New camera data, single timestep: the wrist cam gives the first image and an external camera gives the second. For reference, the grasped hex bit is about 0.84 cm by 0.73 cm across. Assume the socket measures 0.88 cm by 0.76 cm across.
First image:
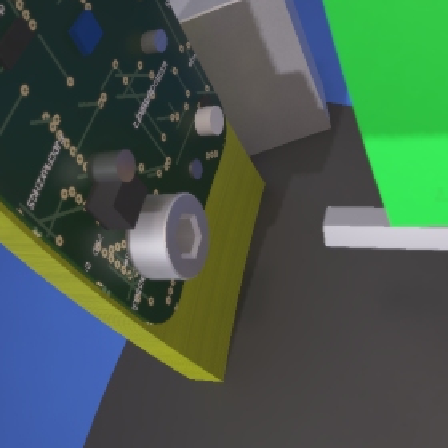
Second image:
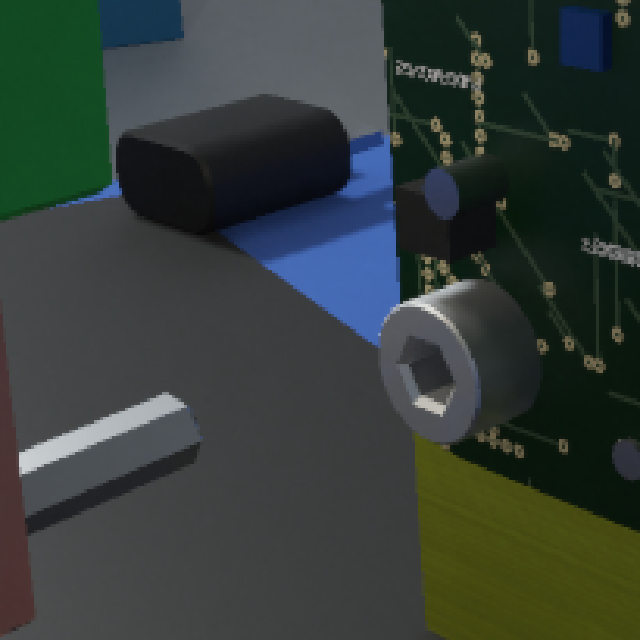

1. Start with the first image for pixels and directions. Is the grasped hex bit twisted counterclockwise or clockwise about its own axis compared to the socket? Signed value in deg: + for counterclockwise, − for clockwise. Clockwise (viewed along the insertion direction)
-3
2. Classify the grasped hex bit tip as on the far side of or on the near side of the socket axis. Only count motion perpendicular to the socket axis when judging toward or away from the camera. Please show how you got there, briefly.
The first image: leading end at [327, 227], socket at [188, 236]
The second image: leading end at [183, 426], socket at [425, 375]
Let g be the gap along the axis, d the offset away from the first image's camera, and s the offset downward in the first image
s ≈ -1.2 mm
In the first image it looks 26.5 mm out along the axis: 0.83 g + 0.55 d = 26.5
In the second image it looks -5.0 mm across the axis (down is positive): 1.0 d + 0.04 s = -5.0
Solving: g = 35.2 mm, d = -5.0 mm
Answer: near side
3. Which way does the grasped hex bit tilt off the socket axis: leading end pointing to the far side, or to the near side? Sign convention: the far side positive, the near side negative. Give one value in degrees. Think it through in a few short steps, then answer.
Leading end at [327, 227]
20 mm back along its center line: [431, 229]
If it were straight, that would be at [431, 224]
The difference has a component of 0.3 px to the far side
At about 0.82 px/mm, that's 0.3 / 0.82 = 0.4 mm
Its back end leans asin(0.4 / 20) = 1° that way, so its leading end points to the near side
Answer: -1
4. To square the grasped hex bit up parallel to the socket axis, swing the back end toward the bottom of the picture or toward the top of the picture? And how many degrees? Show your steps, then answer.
Leading end at [327, 227]
20 mm back along its center line: [431, 229]
If it were straight, that would be at [431, 224]
The difference has a component of 5.3 px toward the bottom of the picture
At about 5.46 px/mm, that's 5.3 / 5.46 = 1.0 mm
Its back end leans asin(1.0 / 20) = 3° that way, so its leading end points toward the top of the picture
Answer: 3° up
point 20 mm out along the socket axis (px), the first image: [267, 234]
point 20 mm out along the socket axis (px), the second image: [301, 426]
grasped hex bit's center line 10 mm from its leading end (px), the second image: [107, 458]
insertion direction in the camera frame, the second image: [0.72, -0.27, 0.64]
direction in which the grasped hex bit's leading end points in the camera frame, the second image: [0.73, -0.31, 0.60]
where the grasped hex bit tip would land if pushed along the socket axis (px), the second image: [415, 336]
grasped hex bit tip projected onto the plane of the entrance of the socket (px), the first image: [176, 230]
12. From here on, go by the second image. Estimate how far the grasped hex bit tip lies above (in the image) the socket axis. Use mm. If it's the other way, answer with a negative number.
+5.0
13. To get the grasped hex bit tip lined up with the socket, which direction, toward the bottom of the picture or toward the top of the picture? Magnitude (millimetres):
5.0 mm down
